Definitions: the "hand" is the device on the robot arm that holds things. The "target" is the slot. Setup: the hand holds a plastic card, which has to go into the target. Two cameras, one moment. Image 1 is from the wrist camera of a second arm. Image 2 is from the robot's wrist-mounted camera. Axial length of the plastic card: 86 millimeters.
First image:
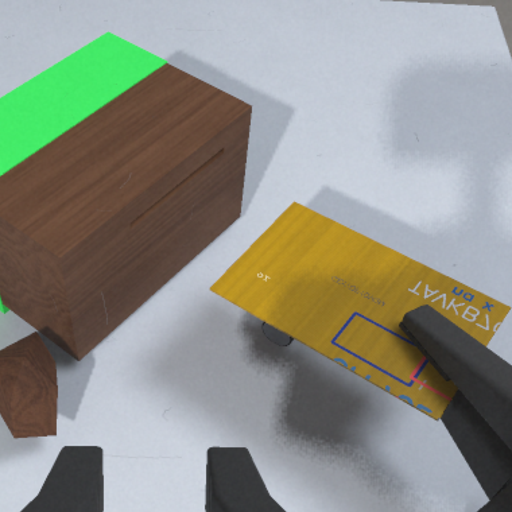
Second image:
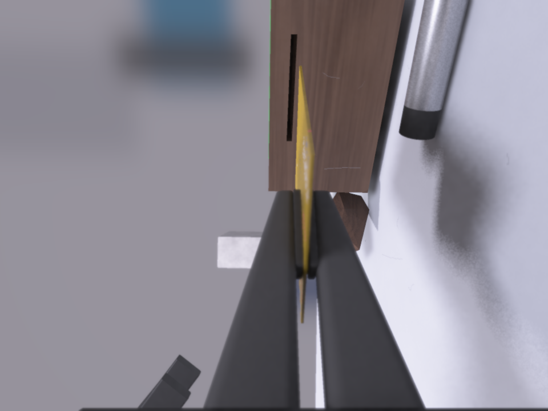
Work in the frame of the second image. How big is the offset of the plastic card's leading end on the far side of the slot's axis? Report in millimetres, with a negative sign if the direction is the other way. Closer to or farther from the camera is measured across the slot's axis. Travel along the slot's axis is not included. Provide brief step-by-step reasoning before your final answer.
The second image: tip at (298, 128), slot at (291, 92)
The first image: tip at (253, 243), slot at (179, 186)
Let g be the gap along the axis, d the offset away from the second image's camera, and s the offset to the right in the second image
s ≈ 0.9 mm
In the second image it looks 15.9 mm out along the axis: 0.3 g + 0.95 d - 0.01 s = 15.9
In the first image it looks 33.6 mm out along the axis: 0.88 g - 0.24 d + 0.41 s = 33.6
Solving: g = 39.0 mm, d = 4.4 mm
=> +4.4

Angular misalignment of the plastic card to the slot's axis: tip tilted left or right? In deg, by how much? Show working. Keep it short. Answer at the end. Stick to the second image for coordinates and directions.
Tip at (298, 128)
50 mm back along its center line: (301, 183)
If it were straight, that would be at (306, 187)
The difference has a component of 3.6 px left
At about 2.99 px/mm, that's 3.6 / 2.99 = 1.2 mm
Its back end leans asin(1.2 / 50) = 1° that way, so its tip points right
=> 1° right

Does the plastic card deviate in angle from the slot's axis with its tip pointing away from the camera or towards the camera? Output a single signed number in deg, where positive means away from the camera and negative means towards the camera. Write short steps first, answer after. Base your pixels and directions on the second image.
If it were straight, the plastic card would be seen about 23° from end-on
It's seen about 21° from end-on
Its back end leans 23 - 21 = 2° towards the camera, so its tip points away from the camera
=> +2
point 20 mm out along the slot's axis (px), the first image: (220, 210)
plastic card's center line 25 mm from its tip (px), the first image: (312, 274)
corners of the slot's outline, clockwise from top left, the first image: (129, 223), (224, 147), (223, 153), (130, 229)
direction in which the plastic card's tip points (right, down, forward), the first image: [-0.79, -0.48, 0.39]
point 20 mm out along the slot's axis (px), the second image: (293, 105)
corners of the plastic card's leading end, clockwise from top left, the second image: (299, 69), (301, 69), (297, 178), (295, 178)
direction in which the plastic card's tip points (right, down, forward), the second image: [0.03, -0.54, 0.84]
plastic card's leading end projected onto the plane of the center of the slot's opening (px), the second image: (294, 99)
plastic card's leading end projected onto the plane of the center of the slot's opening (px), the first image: (172, 195)
